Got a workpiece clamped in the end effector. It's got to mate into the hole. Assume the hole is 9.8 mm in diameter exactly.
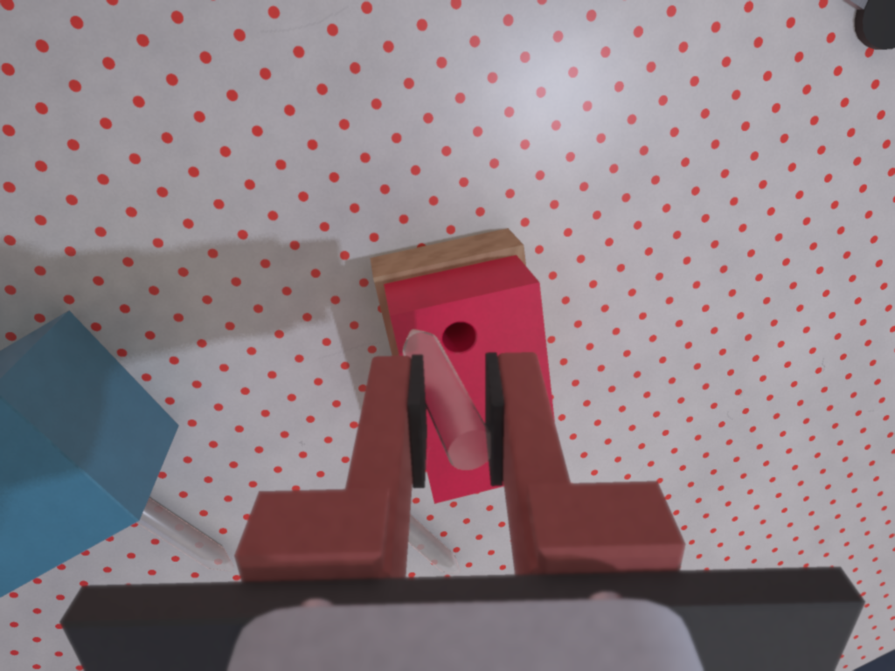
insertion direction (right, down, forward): [-0.17, -0.42, 0.89]
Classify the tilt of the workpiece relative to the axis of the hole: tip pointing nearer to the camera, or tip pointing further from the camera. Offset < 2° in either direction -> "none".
nearer
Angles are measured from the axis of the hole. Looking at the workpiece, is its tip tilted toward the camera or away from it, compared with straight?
toward
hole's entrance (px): [459, 337]
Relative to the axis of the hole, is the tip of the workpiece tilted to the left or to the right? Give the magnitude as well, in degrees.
5° left
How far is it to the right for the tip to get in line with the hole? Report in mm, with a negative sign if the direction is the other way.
11
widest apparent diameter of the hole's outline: 34 px
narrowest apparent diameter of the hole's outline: 30 px
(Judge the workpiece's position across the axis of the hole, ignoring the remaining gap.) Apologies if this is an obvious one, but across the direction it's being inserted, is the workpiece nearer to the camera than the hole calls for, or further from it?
nearer
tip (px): [413, 333]
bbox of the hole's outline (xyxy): [442, 322, 476, 353]
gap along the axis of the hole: 13 mm
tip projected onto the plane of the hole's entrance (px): [408, 312]
